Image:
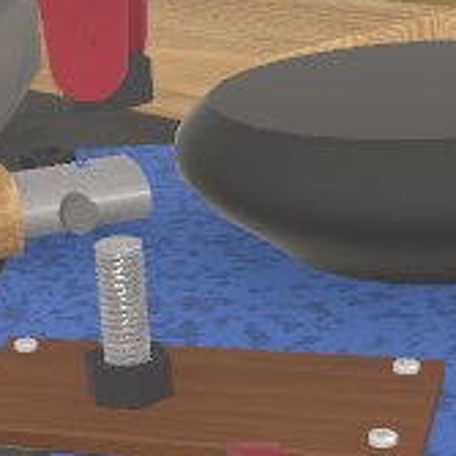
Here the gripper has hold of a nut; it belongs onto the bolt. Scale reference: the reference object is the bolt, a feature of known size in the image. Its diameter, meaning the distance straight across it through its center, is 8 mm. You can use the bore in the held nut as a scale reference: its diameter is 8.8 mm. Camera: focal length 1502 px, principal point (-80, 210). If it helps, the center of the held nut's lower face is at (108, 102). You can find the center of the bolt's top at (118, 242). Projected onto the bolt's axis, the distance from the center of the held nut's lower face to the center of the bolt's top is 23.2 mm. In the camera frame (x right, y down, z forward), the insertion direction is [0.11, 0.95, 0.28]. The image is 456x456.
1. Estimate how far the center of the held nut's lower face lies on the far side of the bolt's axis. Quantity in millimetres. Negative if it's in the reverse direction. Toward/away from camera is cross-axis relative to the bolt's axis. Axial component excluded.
0.0

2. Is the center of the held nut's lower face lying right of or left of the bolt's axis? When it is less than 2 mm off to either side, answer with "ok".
ok
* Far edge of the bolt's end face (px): (117, 235)
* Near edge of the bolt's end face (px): (118, 250)
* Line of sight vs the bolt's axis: 72°
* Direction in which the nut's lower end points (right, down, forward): [0.11, 0.95, 0.28]
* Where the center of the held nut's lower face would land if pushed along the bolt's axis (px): (119, 242)
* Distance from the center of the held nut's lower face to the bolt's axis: 0.2 mm
